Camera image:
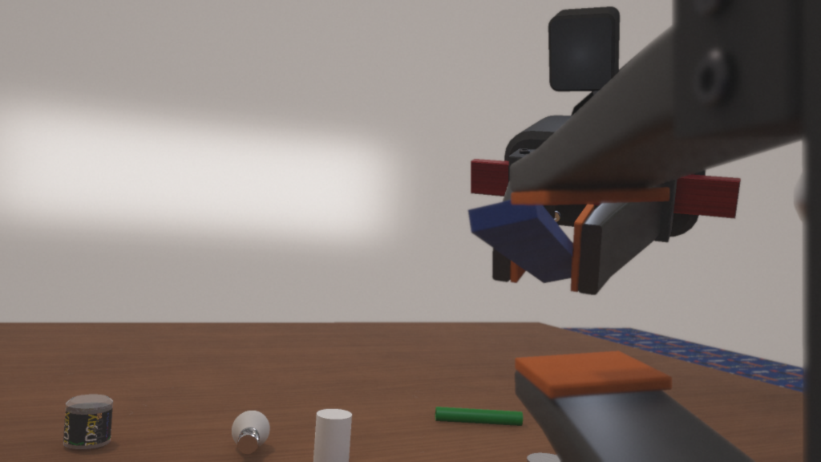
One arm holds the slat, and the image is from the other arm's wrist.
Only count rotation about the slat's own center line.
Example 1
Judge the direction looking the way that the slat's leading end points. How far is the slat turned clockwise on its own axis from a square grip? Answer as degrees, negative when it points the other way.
19
